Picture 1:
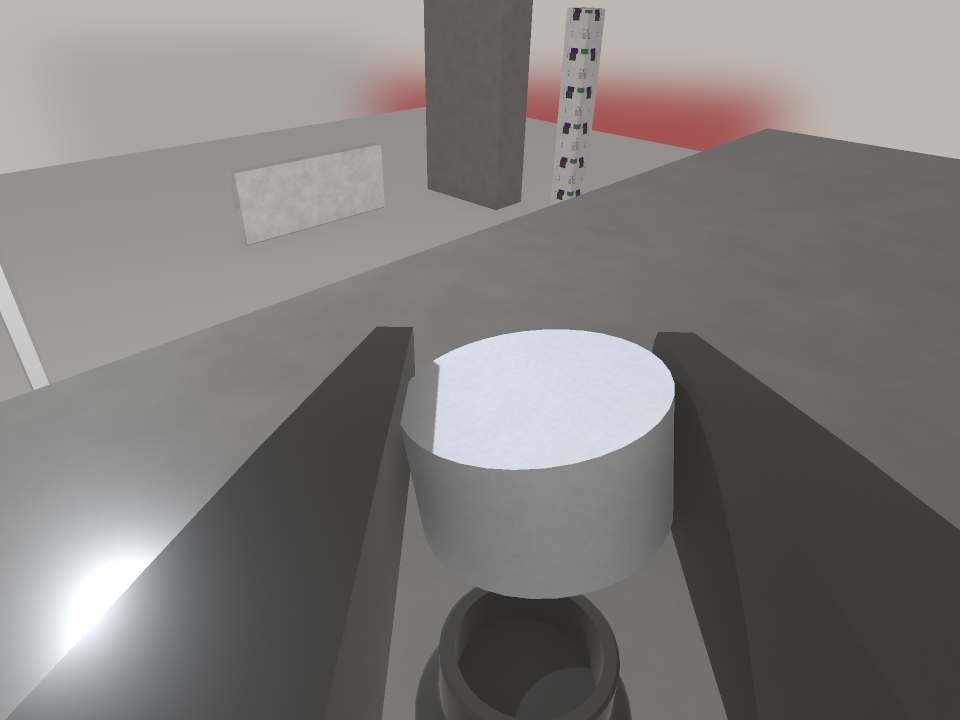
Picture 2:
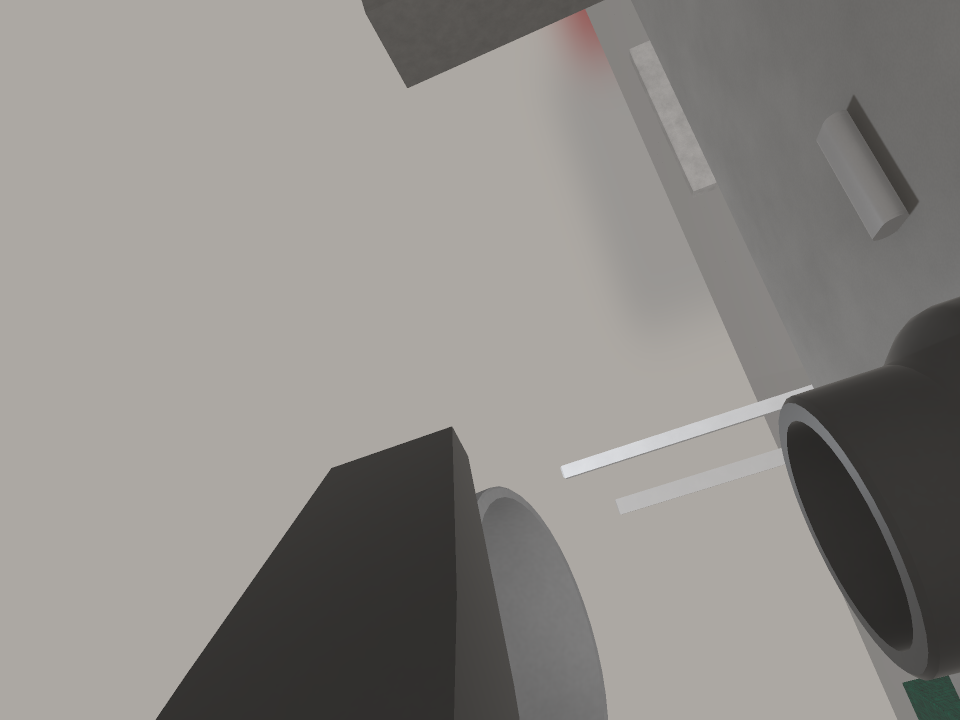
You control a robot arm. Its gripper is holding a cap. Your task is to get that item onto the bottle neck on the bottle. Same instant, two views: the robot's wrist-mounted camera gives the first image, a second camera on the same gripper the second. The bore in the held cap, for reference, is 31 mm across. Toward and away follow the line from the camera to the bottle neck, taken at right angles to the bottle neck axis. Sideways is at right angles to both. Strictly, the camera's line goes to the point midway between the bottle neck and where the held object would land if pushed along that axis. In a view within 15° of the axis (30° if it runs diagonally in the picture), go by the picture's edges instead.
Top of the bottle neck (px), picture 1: (529,645)
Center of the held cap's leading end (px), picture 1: (544,502)
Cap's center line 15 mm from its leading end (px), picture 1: (534,410)
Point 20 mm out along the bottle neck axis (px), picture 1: (537,565)
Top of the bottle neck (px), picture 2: (841,529)
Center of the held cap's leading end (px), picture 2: (546,625)
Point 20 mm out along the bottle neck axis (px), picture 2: (662,580)
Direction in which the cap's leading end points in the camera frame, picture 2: [0.86, -0.40, -0.31]
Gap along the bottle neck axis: 34.4 mm
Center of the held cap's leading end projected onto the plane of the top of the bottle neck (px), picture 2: (847,540)
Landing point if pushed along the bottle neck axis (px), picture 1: (528,652)

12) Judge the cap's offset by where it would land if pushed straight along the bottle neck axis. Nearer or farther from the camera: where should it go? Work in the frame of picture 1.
farther

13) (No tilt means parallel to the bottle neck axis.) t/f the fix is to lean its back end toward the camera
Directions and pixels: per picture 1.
true

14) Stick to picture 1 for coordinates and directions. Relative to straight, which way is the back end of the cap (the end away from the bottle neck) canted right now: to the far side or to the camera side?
Far side

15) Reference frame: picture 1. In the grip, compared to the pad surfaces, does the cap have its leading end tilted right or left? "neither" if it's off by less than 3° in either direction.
Right

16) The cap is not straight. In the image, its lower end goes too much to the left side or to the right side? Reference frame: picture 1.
right

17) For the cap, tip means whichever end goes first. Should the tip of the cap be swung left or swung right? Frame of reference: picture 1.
It should be swung left.

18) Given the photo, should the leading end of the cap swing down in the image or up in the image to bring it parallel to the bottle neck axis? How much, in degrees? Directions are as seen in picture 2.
Down, 1°
